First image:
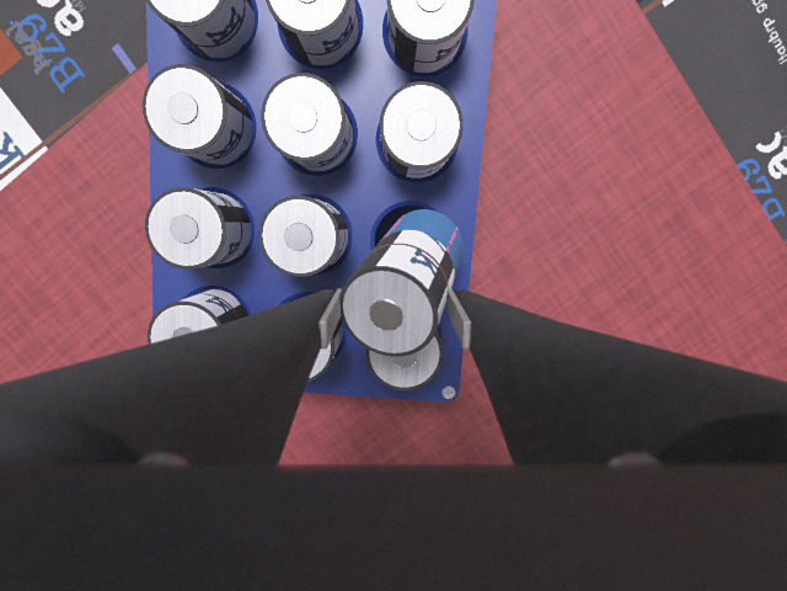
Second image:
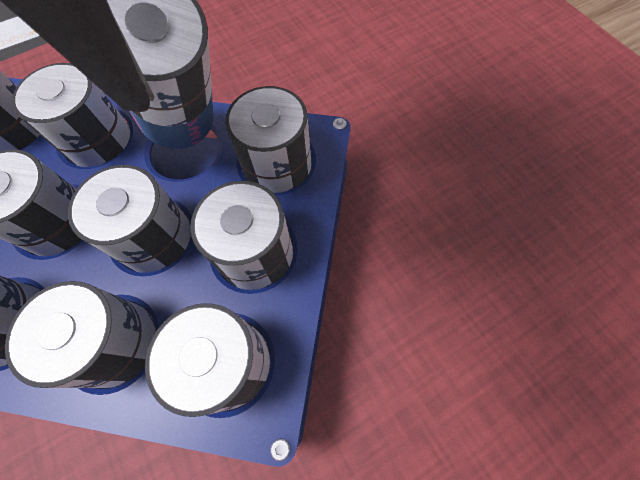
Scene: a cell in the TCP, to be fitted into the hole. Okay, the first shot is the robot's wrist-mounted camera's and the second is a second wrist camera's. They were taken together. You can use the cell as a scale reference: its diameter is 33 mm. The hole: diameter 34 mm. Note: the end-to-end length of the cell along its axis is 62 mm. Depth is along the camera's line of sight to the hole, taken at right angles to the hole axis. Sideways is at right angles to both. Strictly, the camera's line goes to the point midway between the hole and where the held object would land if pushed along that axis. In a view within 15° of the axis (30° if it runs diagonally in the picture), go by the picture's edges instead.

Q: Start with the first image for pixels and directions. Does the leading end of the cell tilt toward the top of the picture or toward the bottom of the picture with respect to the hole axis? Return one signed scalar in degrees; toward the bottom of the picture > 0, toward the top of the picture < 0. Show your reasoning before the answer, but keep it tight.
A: Leading end at [425, 246]
50 mm back along its center line: [395, 298]
If it were straight, that would be at [436, 253]
The difference has a component of 46.1 px toward the bottom of the picture
At about 3.0 px/mm, that's 46.1 / 3.0 = 15.4 mm
Its back end leans asin(15.4 / 50) = 18° that way, so its leading end points toward the top of the picture
=> -18
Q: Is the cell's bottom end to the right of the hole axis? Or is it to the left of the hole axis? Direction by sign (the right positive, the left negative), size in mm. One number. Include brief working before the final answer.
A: Leading end at [425, 246], hole at [409, 241]
Gap along the axis ≈ 17.3 mm
Pushed straight in, it lands at [423, 244]
Its miss has a component of 13.2 px to the right
Scale that way ≈ 2.11 px/mm
Offset = 13.2 / 2.11 = 6.3 mm
=> 6.3
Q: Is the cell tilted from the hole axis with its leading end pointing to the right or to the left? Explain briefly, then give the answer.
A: Leading end at [425, 246]
50 mm back along its center line: [395, 298]
If it were straight, that would be at [436, 253]
The difference has a component of 39.8 px to the left
At about 3.01 px/mm, that's 39.8 / 3.01 = 13.2 mm
Its back end leans asin(13.2 / 50) = 15° that way, so its leading end points to the right
=> Right
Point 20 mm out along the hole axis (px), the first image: [411, 243]
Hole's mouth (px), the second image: [183, 148]
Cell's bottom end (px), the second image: [175, 113]
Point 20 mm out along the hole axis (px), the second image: [166, 120]
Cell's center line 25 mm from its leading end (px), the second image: [166, 85]
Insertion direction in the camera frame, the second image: [0.02, 0.38, 0.93]
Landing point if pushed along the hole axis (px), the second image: [188, 137]
